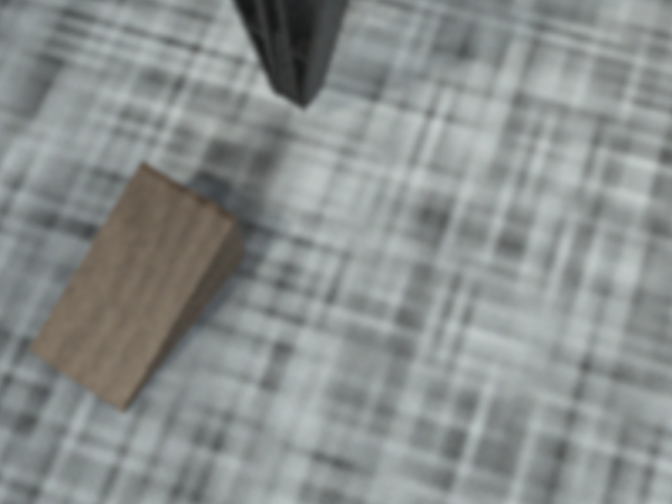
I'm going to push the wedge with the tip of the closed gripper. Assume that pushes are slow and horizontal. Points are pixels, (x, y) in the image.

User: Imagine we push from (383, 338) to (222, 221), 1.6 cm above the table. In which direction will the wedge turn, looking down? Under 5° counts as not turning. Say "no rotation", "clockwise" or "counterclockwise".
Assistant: counterclockwise
